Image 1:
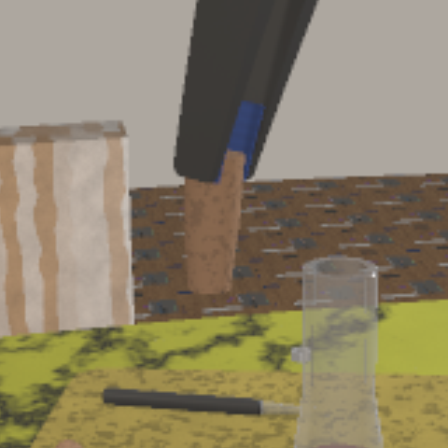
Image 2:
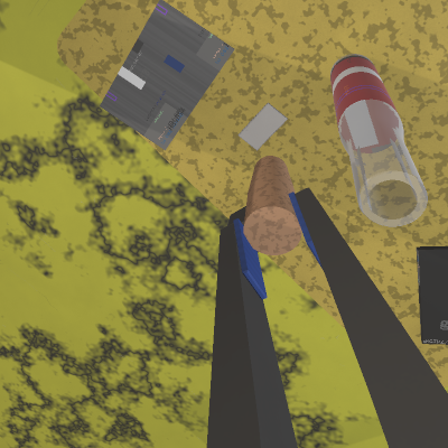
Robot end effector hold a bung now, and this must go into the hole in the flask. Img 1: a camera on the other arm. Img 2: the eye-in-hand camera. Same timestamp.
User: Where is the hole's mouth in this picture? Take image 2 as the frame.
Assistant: (392, 200)

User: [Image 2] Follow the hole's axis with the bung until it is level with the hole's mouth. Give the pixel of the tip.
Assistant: (270, 169)

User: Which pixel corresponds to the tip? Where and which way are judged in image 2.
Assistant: (270, 170)

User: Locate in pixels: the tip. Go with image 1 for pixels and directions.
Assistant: (209, 288)

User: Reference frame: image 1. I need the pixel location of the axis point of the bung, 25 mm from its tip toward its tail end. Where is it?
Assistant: (213, 188)

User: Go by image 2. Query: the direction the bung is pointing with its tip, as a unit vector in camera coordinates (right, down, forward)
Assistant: [0.15, -0.34, 0.93]

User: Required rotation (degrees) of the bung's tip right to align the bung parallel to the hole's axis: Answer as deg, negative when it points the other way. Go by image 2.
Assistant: +4.9

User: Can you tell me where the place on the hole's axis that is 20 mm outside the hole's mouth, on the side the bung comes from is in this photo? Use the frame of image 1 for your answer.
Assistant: (342, 193)

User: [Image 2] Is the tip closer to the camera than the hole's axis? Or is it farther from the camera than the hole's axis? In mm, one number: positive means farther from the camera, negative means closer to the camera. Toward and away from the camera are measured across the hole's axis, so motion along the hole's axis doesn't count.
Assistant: -12.8

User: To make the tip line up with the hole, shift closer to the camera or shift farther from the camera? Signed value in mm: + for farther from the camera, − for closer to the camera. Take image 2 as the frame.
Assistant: +12.8

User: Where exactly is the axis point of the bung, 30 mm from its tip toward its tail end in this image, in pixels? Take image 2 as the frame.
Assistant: (272, 223)

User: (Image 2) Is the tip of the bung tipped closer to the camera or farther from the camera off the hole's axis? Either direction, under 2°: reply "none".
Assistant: none

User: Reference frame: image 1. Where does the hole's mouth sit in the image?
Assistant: (340, 267)

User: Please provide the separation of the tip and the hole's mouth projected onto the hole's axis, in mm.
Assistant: 0.6 mm

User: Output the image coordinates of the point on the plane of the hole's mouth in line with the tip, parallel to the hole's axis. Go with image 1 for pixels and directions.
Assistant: (209, 290)

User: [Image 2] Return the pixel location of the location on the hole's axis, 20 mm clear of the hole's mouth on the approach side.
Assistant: (404, 239)
